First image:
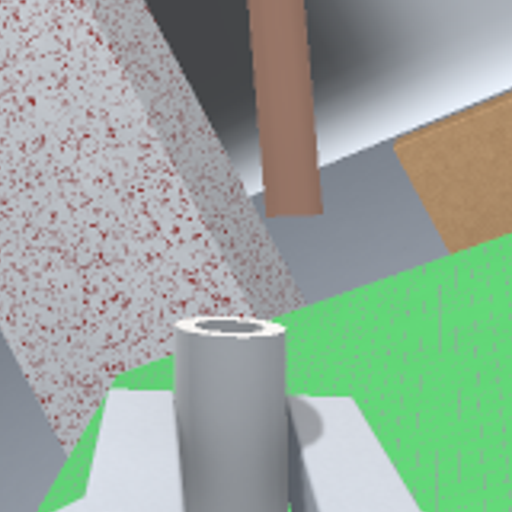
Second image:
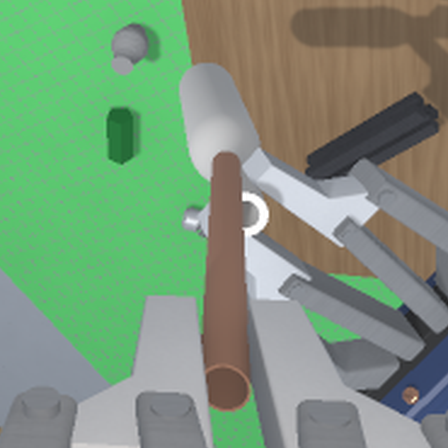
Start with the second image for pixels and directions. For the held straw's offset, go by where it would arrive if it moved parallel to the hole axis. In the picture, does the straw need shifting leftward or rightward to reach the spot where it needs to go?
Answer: It needs shifting rightward.
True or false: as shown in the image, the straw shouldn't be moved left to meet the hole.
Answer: True
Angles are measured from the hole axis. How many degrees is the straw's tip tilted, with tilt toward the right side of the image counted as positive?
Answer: 5°
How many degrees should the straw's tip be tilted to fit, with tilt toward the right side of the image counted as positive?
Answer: -5°
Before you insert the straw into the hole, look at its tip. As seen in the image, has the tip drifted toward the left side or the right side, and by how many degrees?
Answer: The right side, 5 degrees
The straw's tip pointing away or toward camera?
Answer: away
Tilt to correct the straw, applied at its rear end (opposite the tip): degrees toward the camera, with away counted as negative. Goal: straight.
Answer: -2°
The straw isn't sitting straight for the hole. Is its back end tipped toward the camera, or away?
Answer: Toward
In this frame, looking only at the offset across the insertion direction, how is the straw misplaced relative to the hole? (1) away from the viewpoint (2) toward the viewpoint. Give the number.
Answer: 2
